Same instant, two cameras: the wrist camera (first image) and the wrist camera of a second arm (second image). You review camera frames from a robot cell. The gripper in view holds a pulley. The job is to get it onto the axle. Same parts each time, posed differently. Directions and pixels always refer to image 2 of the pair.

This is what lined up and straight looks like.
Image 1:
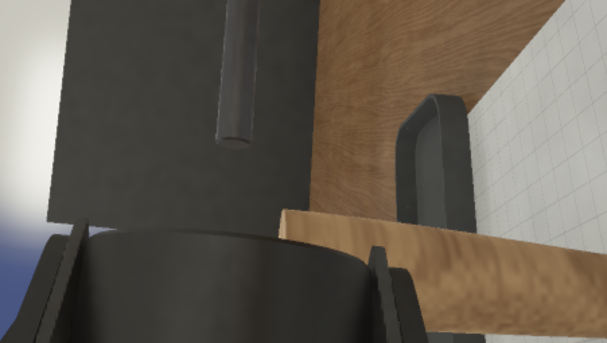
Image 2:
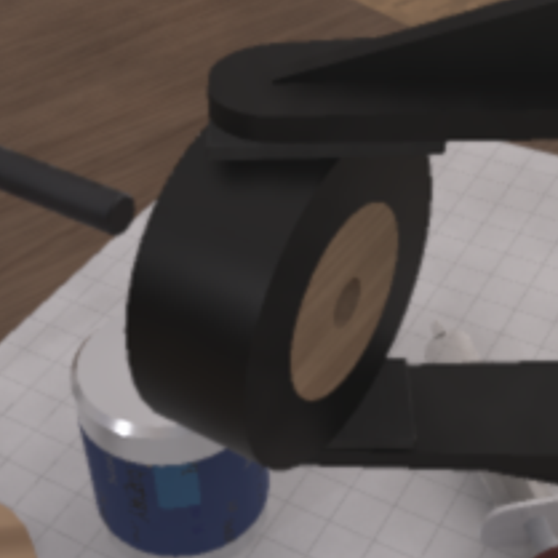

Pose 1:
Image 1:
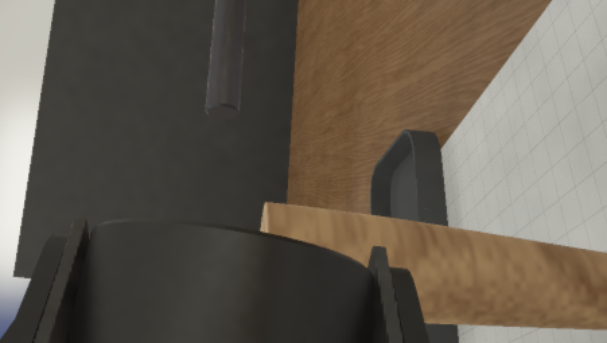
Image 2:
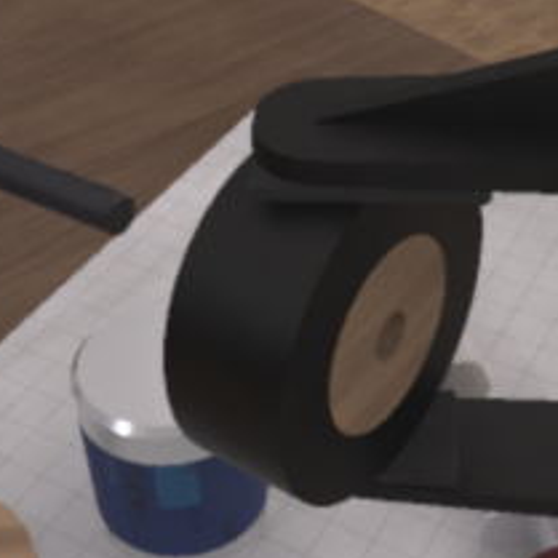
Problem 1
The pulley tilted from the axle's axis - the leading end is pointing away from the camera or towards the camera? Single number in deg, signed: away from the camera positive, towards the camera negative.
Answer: 5
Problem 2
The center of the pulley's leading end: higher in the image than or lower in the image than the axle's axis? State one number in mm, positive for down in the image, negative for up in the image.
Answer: 2.1
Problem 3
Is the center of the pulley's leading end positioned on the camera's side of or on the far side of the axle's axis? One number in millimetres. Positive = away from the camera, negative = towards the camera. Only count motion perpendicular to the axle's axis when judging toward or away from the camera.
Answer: 2.7
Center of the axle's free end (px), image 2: (123, 215)

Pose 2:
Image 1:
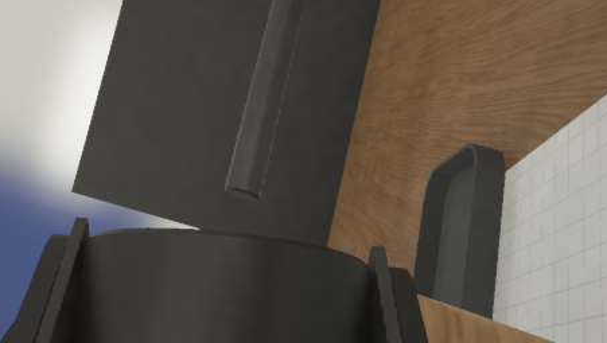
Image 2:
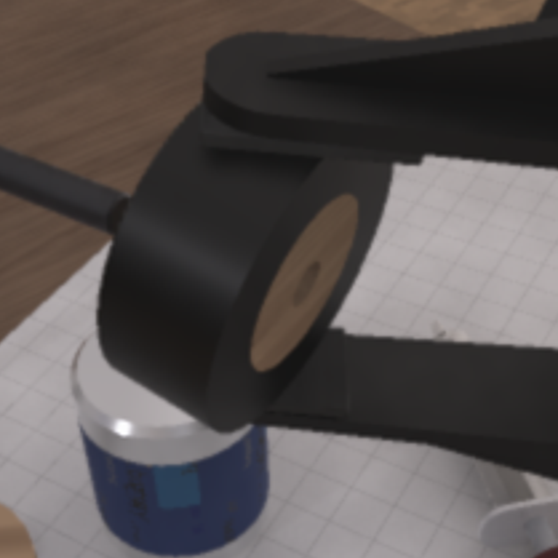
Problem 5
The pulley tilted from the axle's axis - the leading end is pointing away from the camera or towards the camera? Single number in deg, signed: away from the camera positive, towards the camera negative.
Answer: -8
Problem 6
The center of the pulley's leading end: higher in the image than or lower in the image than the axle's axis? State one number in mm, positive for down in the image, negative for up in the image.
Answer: -2.7
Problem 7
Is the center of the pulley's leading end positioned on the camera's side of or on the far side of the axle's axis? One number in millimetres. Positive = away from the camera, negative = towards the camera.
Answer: 2.6
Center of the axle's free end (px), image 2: (123, 215)
